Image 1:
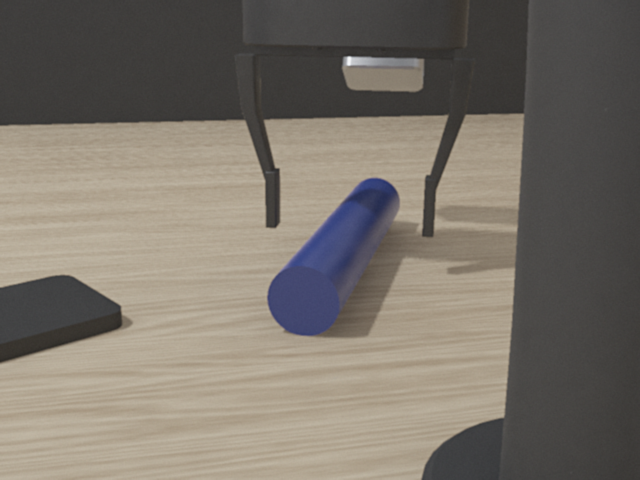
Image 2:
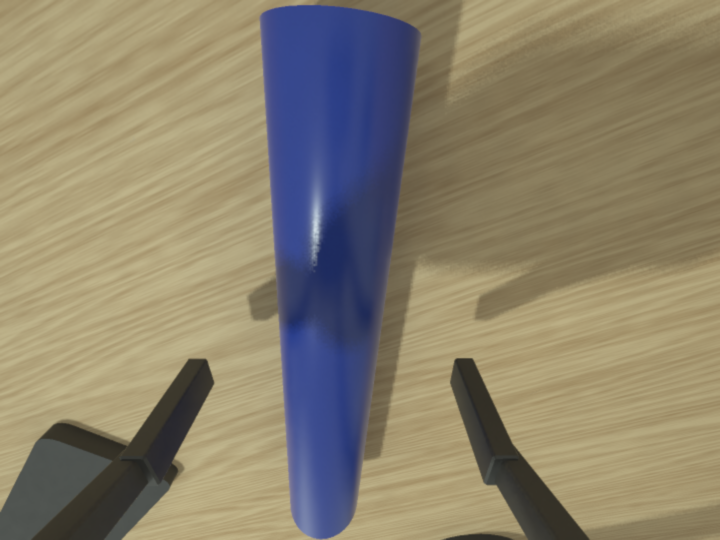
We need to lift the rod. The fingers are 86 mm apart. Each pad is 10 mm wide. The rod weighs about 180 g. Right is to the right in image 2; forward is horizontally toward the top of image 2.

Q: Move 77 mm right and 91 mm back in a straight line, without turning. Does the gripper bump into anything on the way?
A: Yes
